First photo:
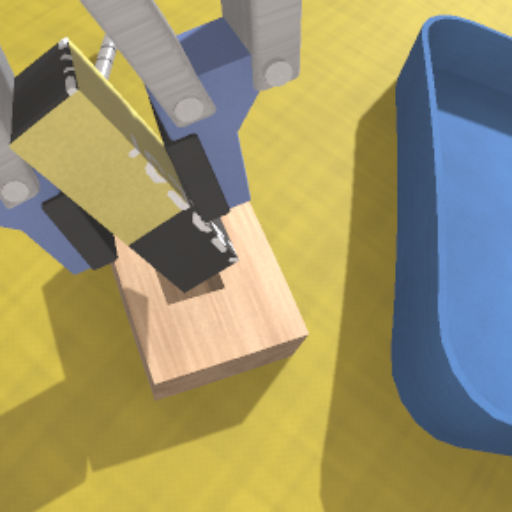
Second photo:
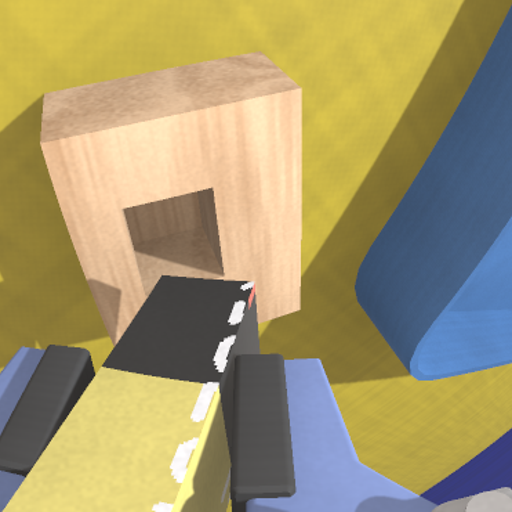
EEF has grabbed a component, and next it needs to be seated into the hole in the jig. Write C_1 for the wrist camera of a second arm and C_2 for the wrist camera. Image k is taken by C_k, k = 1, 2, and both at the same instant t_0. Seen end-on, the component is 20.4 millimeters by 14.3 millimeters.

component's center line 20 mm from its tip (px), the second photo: (176, 419)
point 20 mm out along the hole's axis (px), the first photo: (186, 219)
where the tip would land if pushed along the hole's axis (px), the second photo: (190, 264)
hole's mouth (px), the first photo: (183, 260)
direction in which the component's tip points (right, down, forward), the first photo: [0.50, 0.39, 0.77]
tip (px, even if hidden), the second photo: (215, 328)
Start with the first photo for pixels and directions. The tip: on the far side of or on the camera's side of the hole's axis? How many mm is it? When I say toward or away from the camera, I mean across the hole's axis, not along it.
4 mm to the camera's side
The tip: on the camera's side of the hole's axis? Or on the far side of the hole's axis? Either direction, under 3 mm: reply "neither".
camera's side
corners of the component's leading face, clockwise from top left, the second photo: (168, 276), (251, 282), (258, 374), (184, 366)
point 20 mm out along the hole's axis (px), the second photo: (208, 333)
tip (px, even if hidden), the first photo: (200, 245)
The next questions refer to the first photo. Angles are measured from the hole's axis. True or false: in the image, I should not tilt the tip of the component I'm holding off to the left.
False
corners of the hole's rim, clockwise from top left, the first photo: (142, 234), (197, 219), (225, 288), (167, 305)
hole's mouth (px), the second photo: (176, 246)
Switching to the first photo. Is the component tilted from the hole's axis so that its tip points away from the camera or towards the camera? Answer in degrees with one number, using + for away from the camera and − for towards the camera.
-1
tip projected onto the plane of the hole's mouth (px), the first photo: (195, 275)
